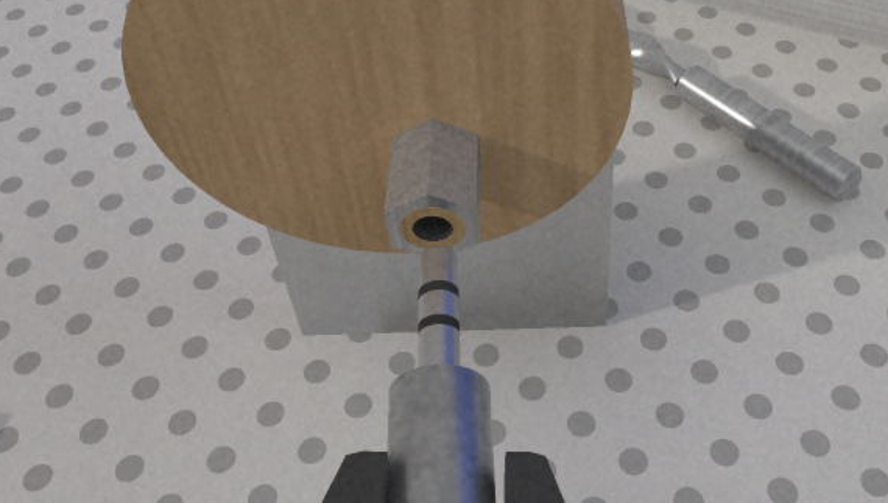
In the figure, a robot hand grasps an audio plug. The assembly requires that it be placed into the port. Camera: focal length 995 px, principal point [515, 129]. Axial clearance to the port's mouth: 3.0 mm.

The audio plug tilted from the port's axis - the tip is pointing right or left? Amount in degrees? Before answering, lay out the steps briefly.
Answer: Tip at [438, 254]
20 mm back along its center line: [440, 461]
If it were straight, that would be at [426, 462]
The difference has a component of 13.9 px right
At about 13.09 px/mm, that's 13.9 / 13.09 = 1.1 mm
Its rear end leans asin(1.1 / 20) = 3° that way, so its tip points left
Answer: left, 3°
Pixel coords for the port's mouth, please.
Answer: [432, 228]
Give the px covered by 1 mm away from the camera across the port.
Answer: 6.8
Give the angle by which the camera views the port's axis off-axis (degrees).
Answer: 51°
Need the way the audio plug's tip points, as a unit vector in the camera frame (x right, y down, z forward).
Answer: [-0.06, -0.71, 0.71]
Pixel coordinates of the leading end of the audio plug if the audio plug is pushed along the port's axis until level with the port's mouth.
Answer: [439, 228]
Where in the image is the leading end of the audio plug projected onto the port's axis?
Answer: [431, 254]
